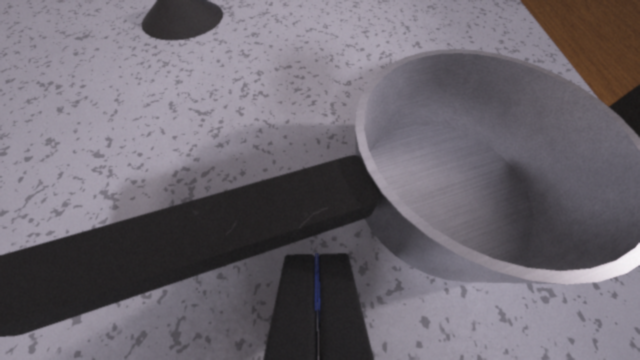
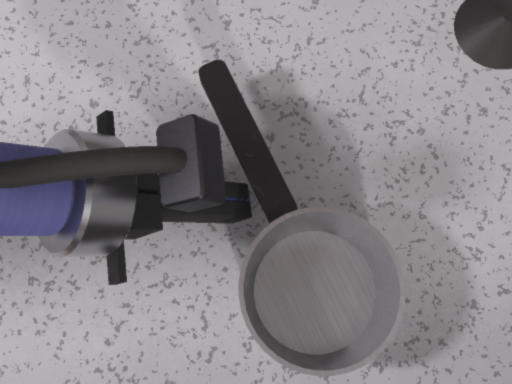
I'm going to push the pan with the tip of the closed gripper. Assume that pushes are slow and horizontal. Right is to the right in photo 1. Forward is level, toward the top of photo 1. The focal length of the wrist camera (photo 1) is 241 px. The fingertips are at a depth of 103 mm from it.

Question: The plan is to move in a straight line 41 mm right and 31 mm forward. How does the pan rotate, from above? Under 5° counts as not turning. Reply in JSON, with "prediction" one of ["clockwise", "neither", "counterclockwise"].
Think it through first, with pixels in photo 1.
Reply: The push goes from (317, 277) to (400, 210).
In photo 1, it goes mostly right.
The center of mass is at (439, 178). Projected to the push's height, it's at (433, 185).
The push's line passes through the center of mass.
Pushing right, through the center of mass, slides it with almost no turn.
Answer: {"prediction": "neither"}
